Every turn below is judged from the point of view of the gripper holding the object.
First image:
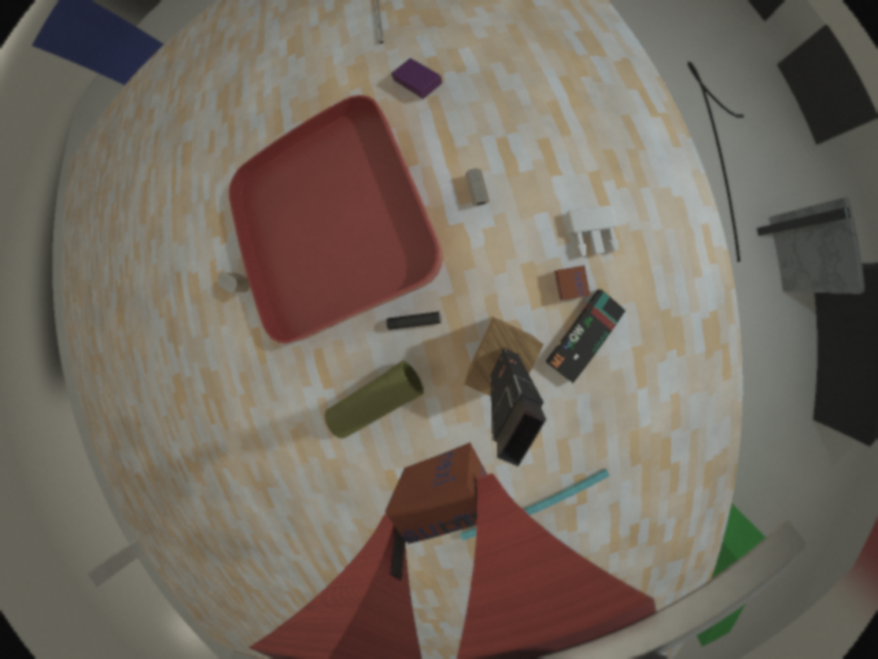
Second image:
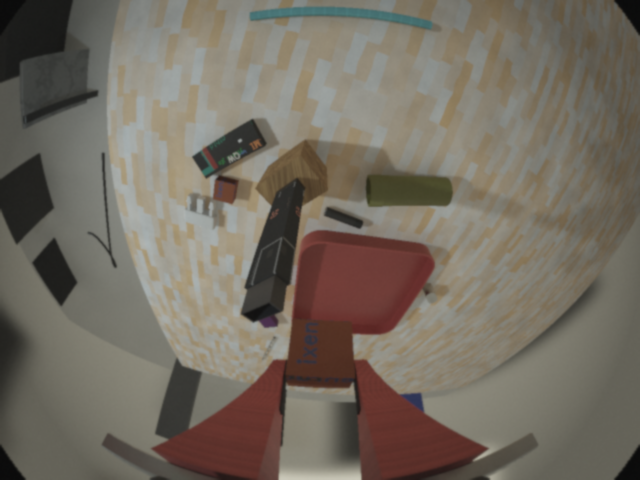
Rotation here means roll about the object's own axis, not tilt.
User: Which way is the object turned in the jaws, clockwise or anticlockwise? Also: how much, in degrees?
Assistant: Clockwise, 3 degrees
